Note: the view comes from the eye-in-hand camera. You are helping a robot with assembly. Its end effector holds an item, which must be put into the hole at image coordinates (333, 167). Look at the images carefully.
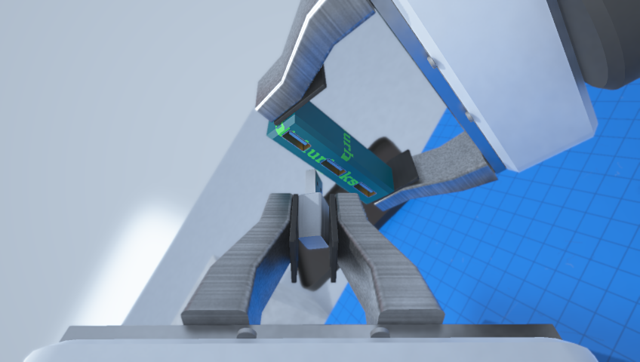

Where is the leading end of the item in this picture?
(314, 176)

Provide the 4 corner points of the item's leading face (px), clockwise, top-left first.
(305, 170), (315, 168), (322, 182), (313, 183)

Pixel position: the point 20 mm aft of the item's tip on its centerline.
(314, 218)

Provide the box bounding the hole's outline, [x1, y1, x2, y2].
[320, 158, 346, 176]

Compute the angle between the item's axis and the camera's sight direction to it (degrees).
59.0

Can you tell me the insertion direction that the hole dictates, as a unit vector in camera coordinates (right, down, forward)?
[0.03, -0.79, 0.61]

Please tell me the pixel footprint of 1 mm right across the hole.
2.1

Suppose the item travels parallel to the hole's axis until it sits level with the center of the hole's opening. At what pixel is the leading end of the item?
(315, 159)

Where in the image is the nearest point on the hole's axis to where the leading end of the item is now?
(333, 184)

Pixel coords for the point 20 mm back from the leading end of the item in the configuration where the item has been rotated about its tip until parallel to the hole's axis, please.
(312, 215)

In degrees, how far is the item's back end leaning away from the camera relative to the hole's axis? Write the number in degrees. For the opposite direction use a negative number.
7.4

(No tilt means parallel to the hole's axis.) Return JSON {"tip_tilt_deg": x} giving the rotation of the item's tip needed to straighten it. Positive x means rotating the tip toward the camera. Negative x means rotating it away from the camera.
{"tip_tilt_deg": -7.4}

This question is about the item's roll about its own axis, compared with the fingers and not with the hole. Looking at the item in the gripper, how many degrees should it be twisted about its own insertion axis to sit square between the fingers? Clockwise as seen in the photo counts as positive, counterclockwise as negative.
16.0°

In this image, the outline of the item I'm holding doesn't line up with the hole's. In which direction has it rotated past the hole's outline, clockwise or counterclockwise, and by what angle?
Clockwise, 28.6°.

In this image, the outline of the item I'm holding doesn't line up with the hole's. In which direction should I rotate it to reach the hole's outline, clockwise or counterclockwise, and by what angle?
Counterclockwise, 28.6°.

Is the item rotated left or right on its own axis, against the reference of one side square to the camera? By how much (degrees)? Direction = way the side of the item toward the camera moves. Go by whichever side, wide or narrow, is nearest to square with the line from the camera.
16.0° left

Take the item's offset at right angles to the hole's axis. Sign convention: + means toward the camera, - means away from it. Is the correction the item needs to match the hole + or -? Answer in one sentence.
The correction is -.

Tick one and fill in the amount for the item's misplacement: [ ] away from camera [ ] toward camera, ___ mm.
Toward camera, 6 mm

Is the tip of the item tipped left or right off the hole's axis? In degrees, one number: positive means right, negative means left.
-2.0
